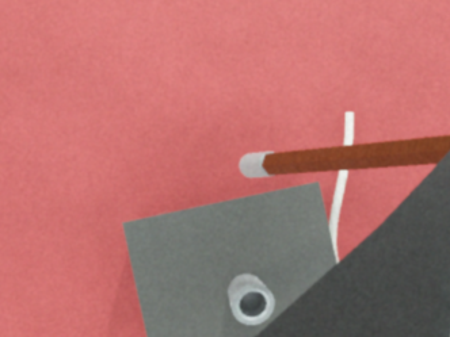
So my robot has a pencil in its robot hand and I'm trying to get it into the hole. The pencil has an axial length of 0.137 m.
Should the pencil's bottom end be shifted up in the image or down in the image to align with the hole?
Down
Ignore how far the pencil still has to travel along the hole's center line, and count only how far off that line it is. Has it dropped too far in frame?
No
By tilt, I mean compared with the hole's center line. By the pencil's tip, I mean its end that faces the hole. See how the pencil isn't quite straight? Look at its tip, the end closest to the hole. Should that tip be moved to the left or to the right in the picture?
Right
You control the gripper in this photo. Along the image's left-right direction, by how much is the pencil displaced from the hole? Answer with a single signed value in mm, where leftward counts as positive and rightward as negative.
+3 mm
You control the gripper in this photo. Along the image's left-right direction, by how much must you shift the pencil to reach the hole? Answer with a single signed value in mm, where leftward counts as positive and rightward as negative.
-3 mm
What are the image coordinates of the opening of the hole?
(253,304)
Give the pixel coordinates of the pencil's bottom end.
(249,165)
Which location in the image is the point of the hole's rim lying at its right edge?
(266,304)
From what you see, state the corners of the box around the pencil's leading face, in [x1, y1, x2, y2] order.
[240, 156, 257, 174]
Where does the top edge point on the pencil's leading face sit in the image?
(249,156)
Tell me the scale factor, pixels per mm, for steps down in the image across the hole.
3.1
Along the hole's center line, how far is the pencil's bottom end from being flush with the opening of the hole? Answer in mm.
Can't tell exactly from nearly end-on: probably 0 to 7 mm. A side view would settle it.
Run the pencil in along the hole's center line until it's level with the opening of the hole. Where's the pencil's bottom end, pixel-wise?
(248,166)
